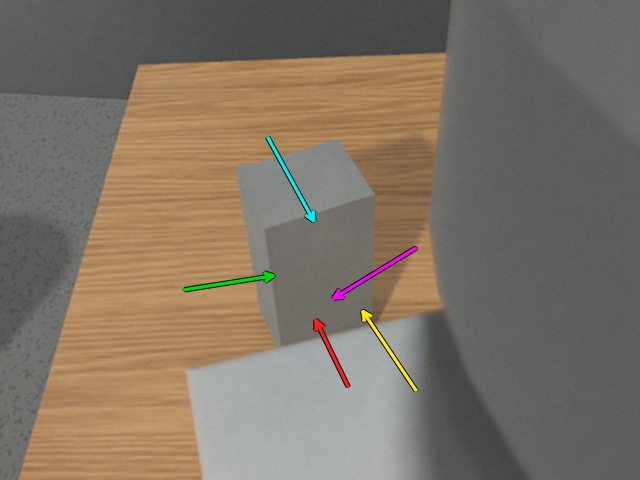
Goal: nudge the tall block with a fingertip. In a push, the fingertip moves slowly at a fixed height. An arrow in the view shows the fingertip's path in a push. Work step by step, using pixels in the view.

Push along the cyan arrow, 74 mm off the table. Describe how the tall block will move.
Center of mass: [309, 259]
Path: [268, 137] to [313, 220]
The push is 74 mm up, and the edge of the base is 17 mm past the center of mass.
Tipping takes table friction over about 0.2, and most tables have more.
Answer: It starts to tip over.
